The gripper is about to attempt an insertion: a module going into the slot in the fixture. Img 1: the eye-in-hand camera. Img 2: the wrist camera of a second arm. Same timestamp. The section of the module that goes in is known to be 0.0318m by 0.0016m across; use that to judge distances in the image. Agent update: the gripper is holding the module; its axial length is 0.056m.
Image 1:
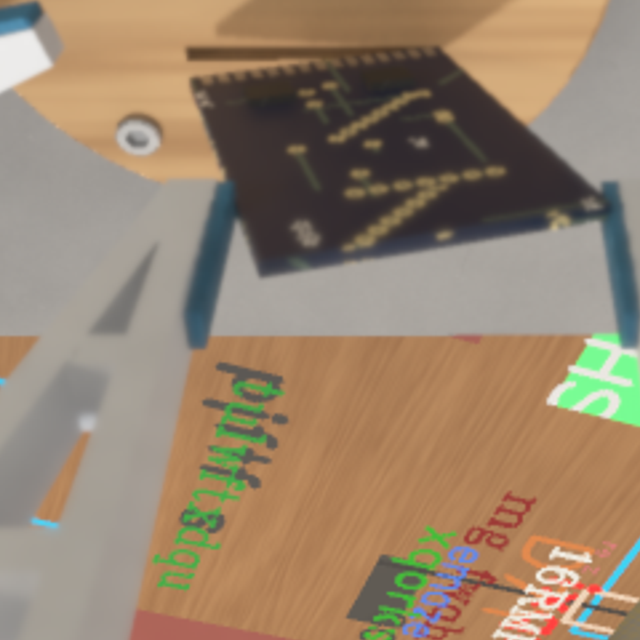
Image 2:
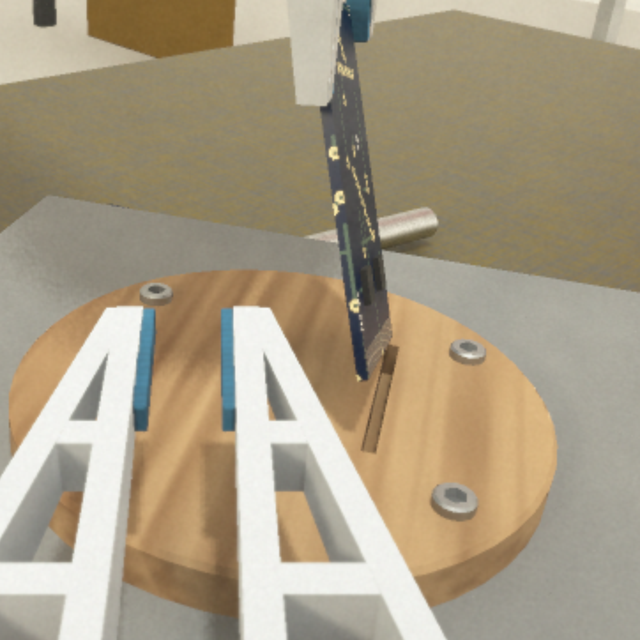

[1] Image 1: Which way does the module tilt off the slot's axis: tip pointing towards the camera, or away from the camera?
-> Away

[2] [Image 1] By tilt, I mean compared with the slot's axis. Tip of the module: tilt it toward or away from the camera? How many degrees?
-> Toward, 21°

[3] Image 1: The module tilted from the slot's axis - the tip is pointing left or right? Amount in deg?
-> 13° left

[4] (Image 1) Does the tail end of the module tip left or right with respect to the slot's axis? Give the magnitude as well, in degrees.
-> 13° right

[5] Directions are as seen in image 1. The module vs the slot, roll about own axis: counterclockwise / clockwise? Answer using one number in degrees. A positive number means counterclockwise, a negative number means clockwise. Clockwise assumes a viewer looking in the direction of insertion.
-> 0
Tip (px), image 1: (316, 66)
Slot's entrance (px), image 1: (310, 53)
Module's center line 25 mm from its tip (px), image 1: (361, 128)
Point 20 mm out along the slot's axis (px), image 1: (296, 147)
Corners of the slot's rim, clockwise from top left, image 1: (184, 46), (435, 46), (435, 60), (186, 60)
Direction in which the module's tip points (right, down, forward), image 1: [-0.29, -0.35, 0.89]
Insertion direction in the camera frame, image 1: [0.00, -0.63, 0.77]
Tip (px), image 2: (376, 357)
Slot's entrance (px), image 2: (381, 393)
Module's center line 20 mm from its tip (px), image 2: (360, 232)
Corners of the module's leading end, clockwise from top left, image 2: (383, 338), (392, 337), (368, 381), (357, 382)
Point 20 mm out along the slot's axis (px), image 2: (400, 282)
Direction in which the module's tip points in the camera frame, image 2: [0.15, 0.98, 0.13]
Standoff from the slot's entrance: 5.7 mm
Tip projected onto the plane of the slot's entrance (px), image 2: (372, 387)
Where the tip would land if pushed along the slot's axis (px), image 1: (320, 42)

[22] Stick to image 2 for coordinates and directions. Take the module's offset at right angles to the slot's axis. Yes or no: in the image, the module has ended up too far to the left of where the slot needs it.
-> Yes

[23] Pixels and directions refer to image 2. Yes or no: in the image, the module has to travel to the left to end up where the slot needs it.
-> No
